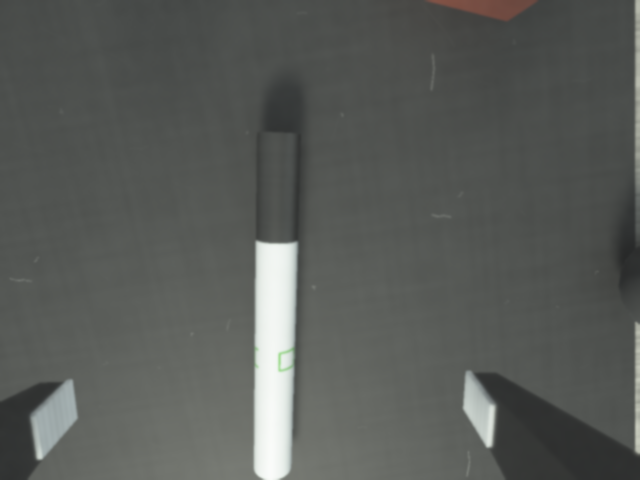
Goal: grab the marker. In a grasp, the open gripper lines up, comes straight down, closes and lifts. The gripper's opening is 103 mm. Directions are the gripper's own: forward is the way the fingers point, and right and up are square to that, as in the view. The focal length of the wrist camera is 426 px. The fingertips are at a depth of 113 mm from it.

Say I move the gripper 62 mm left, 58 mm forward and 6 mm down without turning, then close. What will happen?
A finger hits the marker on the way in.

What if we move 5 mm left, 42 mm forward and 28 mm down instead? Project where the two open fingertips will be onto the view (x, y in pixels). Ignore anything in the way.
(130, 402) and (405, 395)
